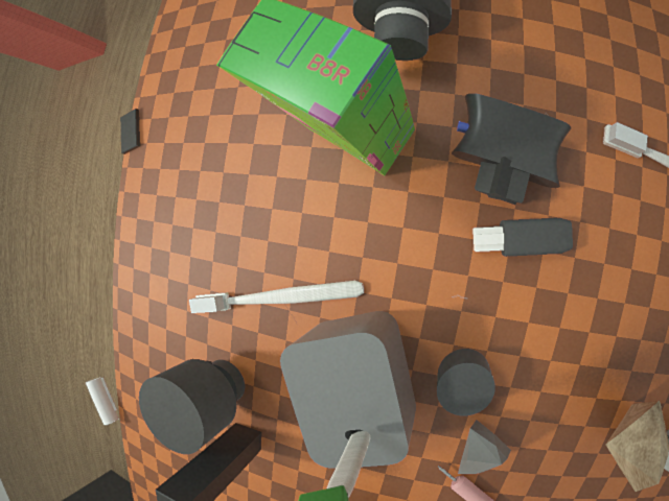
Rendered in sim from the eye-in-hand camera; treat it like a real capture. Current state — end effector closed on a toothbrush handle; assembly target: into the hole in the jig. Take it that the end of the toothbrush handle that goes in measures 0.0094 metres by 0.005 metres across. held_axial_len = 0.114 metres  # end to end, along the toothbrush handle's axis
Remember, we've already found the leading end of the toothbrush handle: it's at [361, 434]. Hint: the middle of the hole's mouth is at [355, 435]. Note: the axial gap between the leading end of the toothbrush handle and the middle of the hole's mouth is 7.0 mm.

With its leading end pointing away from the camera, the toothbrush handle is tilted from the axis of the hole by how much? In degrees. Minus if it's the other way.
7

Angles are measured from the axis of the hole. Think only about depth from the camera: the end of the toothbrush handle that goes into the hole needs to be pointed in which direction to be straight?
Toward the camera

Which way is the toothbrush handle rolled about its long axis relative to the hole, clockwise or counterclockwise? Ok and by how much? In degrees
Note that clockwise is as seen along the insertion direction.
2° counterclockwise

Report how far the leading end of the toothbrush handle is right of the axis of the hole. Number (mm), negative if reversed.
2.7

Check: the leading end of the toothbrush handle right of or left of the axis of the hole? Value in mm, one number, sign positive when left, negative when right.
-2.7

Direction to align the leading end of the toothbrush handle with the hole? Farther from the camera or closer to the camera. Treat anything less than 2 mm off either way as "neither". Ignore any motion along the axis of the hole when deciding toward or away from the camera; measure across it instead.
farther

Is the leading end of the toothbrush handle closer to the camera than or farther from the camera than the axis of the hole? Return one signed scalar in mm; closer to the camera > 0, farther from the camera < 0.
6.9

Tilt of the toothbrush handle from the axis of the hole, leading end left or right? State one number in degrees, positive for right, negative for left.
-1

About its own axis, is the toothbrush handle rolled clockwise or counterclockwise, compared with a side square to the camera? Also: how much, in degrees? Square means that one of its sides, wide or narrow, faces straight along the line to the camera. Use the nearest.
33° counterclockwise
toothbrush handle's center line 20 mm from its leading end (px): [354, 454]
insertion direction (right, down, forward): [0.30, -0.06, 0.95]
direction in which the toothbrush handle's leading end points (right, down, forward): [0.24, 0.05, 0.97]
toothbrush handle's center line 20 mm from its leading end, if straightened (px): [351, 458]
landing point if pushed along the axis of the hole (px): [365, 426]
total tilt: 7°
